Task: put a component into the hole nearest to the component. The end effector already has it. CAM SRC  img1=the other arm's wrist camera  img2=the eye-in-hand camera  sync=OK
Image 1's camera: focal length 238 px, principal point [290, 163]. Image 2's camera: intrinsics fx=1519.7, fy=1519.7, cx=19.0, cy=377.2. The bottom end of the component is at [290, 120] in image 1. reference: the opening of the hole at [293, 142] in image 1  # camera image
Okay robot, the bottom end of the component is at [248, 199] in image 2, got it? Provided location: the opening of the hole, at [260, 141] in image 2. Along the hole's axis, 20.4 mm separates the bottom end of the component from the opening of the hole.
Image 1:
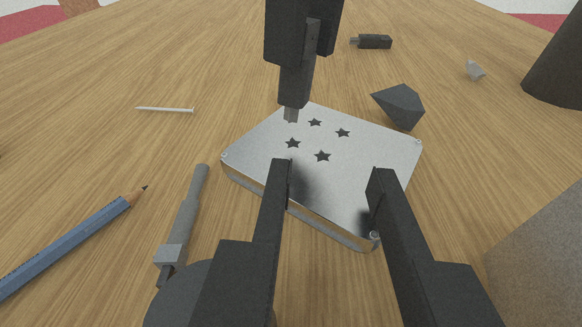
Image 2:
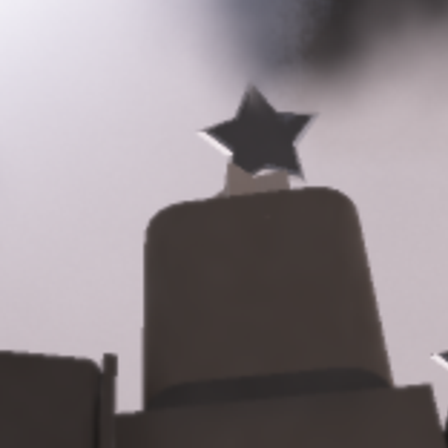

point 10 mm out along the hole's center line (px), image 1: [293, 132]
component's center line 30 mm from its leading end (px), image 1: [296, 79]
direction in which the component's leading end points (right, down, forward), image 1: [-0.12, 0.77, 0.62]
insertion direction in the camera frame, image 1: [-0.01, 0.71, 0.70]
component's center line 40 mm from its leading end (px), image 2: [268, 416]
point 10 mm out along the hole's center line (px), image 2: [253, 176]
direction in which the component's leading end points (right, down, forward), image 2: [0.07, -0.59, 0.80]
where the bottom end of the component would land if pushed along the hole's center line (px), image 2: [262, 126]
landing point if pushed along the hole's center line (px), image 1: [290, 141]

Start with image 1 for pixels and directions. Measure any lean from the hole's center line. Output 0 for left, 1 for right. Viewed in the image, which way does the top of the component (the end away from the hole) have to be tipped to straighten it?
0

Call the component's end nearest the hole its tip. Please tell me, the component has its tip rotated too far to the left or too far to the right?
Too far to the left.

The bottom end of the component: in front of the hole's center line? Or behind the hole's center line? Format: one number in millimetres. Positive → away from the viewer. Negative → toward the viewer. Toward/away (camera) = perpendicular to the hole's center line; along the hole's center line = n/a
1

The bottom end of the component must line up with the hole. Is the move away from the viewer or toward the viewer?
toward

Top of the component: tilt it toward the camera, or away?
Toward

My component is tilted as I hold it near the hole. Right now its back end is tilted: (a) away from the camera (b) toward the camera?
a

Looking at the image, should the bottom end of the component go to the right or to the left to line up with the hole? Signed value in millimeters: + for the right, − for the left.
2

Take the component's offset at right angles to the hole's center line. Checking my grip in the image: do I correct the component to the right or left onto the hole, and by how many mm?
Right, 2 mm

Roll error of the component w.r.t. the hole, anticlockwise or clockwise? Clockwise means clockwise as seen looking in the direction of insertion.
anticlockwise

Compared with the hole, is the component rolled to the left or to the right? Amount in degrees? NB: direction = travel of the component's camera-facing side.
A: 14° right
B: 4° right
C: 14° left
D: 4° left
A

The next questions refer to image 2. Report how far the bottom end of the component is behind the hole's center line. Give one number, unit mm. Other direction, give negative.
-2

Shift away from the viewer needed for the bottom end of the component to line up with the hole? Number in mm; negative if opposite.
2
